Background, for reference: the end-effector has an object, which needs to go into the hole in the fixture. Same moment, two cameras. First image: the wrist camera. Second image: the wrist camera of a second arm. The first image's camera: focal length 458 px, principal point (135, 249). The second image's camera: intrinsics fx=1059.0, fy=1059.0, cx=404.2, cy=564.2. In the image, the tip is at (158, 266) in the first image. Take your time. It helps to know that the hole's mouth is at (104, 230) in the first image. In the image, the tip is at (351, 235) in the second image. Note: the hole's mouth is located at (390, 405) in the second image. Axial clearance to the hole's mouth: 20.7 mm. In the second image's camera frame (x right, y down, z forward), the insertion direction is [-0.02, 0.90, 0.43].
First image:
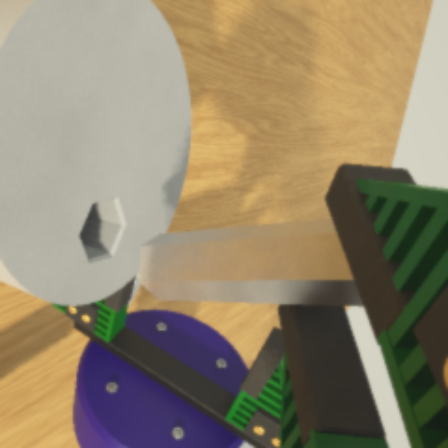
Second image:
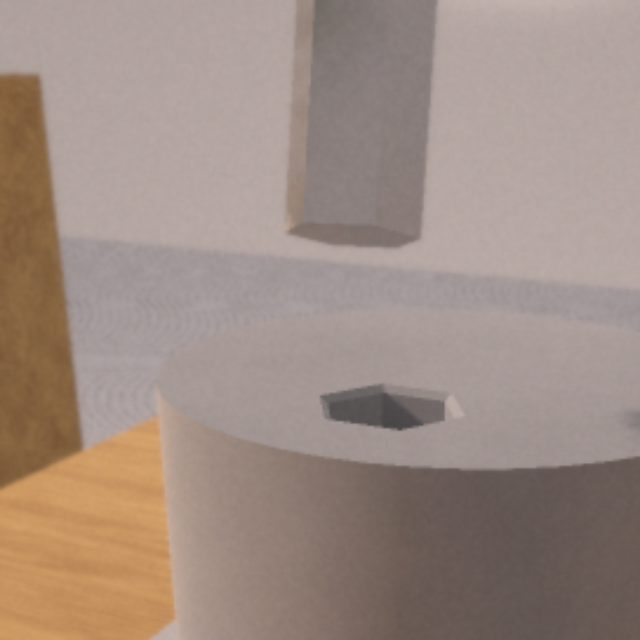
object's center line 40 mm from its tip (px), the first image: (328, 261)
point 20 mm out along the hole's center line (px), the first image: (165, 248)
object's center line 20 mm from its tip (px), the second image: (363, 52)
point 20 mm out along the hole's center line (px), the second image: (393, 239)
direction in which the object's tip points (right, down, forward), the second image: [-0.07, 0.99, 0.13]
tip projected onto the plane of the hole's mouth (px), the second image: (352, 410)
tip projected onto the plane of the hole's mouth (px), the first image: (94, 246)
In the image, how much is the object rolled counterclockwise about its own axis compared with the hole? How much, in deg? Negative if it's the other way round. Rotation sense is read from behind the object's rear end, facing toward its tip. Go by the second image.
12.5
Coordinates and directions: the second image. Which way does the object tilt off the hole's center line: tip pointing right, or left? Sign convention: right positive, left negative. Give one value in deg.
-3.4
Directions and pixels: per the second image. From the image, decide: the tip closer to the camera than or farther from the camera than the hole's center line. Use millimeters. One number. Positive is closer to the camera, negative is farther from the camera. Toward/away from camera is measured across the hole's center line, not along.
2.1
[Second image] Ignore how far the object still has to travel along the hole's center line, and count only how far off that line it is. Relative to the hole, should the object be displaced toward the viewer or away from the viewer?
Away from the viewer
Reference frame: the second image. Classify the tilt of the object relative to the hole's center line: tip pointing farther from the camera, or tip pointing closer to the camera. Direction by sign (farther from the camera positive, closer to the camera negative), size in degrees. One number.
-18.0
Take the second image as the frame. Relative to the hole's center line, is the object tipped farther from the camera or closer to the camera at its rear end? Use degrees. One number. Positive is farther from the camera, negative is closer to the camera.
18.0
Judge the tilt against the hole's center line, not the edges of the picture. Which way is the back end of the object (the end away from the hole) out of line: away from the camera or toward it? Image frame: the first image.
Toward it
